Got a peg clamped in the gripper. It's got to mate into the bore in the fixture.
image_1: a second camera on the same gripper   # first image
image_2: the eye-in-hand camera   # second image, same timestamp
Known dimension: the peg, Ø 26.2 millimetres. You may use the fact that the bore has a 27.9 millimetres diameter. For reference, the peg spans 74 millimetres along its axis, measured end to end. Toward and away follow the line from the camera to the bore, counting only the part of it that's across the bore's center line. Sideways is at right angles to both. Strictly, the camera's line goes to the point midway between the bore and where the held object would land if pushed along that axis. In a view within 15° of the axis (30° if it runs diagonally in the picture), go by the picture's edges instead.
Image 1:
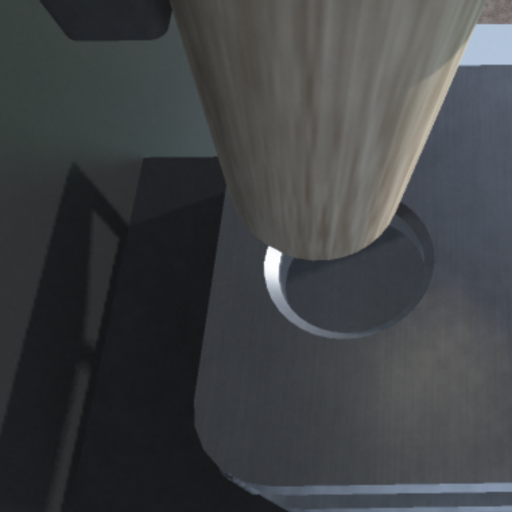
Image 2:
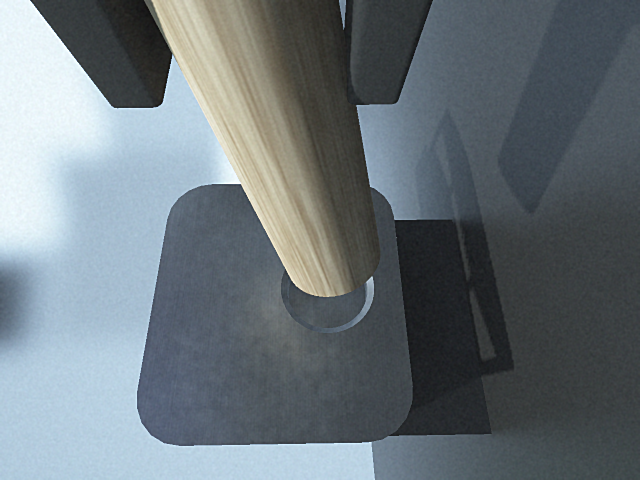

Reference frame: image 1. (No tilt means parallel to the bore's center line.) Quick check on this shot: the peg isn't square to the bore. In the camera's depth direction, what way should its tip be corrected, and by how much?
Toward the camera, 19°

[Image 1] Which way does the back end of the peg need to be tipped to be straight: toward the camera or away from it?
The back end needs to be tipped away from the camera.

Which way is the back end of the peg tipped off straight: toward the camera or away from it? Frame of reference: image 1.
The back end is tipped toward the camera.

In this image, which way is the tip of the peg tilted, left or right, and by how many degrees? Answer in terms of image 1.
Left, 7 degrees

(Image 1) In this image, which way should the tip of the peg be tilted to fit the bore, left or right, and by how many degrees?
Right, 7 degrees

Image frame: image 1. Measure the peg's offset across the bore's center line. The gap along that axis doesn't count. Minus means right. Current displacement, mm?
0.8 mm

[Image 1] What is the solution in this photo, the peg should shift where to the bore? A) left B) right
B

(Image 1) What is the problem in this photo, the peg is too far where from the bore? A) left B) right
A
